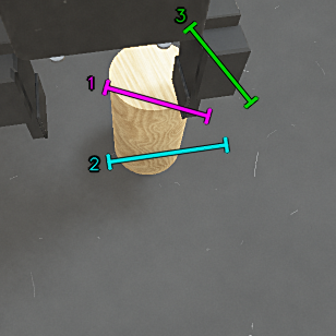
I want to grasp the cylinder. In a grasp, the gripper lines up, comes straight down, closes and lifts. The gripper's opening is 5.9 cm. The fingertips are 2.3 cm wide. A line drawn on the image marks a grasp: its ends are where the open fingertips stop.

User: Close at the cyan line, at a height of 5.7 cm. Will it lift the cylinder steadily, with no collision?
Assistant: No.
